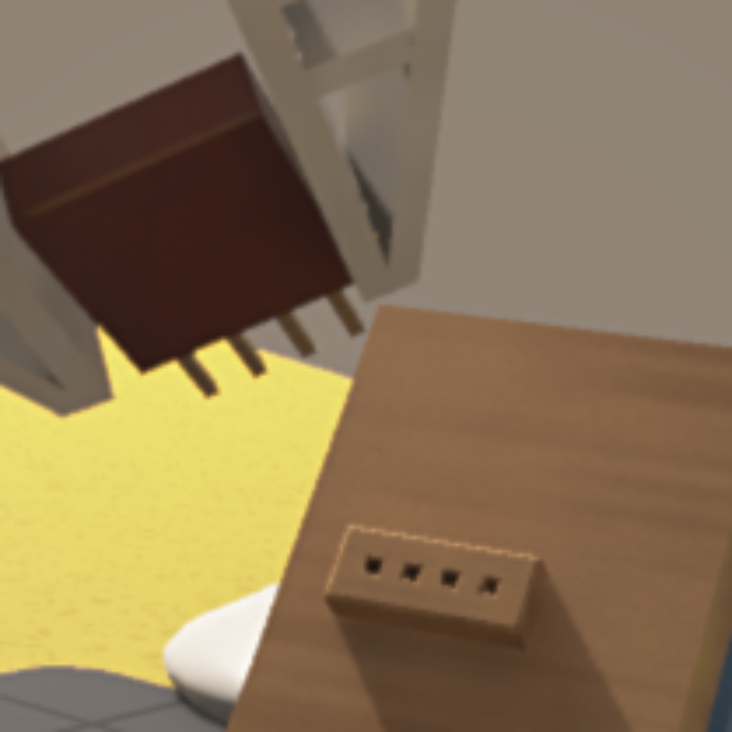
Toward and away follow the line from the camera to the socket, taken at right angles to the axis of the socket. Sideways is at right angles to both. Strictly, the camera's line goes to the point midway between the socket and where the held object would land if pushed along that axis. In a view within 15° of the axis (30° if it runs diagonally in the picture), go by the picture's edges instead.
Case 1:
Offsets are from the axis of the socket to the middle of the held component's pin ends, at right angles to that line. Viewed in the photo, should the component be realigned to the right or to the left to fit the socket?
Right
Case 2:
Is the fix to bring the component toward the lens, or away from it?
Away from the lens, 3.4 mm.
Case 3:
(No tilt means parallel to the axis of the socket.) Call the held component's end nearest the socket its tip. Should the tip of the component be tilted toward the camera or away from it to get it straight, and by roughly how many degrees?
Toward the camera, 5°
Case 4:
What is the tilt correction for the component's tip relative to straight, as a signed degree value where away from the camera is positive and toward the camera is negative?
-5°
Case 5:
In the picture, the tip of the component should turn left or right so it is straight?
left
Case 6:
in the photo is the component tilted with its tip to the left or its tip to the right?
right
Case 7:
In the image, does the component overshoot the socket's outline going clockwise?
No.
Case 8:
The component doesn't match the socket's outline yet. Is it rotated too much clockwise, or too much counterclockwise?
It's rotated too much counterclockwise.
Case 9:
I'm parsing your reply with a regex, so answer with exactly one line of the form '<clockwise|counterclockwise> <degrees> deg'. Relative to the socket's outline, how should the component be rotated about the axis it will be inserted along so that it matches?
clockwise 33 deg
